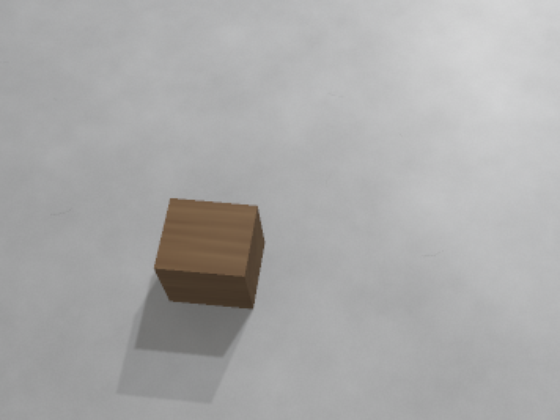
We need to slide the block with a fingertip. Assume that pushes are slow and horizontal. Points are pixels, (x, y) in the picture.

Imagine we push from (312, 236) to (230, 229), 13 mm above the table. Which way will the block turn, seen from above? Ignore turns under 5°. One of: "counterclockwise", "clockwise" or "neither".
counterclockwise
